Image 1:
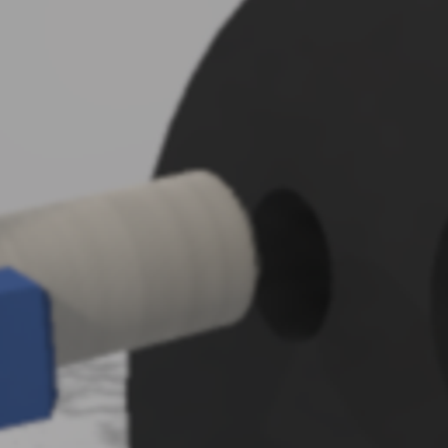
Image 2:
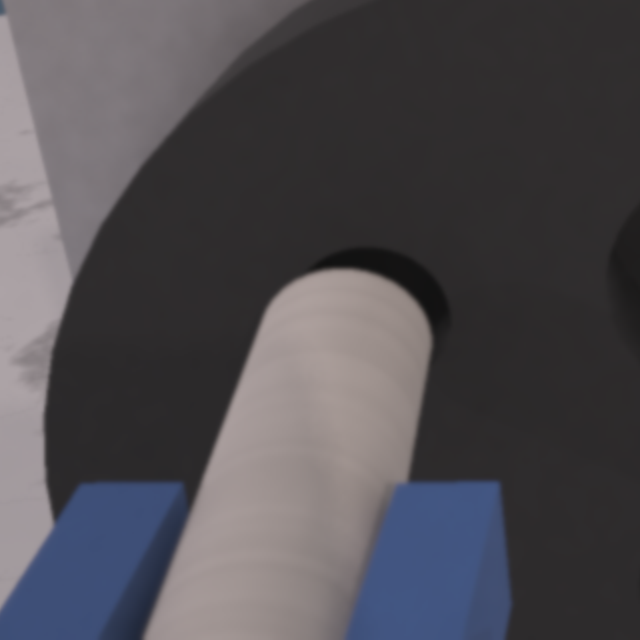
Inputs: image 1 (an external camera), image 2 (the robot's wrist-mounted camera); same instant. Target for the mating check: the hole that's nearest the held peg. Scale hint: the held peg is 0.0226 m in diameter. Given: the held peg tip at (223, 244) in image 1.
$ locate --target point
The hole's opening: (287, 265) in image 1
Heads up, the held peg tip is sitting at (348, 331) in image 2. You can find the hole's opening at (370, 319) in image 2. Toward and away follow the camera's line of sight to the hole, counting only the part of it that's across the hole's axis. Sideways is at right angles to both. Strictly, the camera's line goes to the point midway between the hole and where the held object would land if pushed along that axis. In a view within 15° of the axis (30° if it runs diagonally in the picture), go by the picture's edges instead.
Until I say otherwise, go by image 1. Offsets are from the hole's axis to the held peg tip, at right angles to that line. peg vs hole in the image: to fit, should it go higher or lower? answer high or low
low
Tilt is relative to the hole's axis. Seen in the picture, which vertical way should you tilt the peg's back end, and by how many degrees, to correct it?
Up, 5.9°
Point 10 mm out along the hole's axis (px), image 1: (231, 272)
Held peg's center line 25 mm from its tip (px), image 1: (74, 280)
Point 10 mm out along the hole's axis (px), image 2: (357, 354)
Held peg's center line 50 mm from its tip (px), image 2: (272, 610)
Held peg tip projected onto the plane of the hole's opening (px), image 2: (363, 293)
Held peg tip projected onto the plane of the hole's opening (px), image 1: (286, 237)
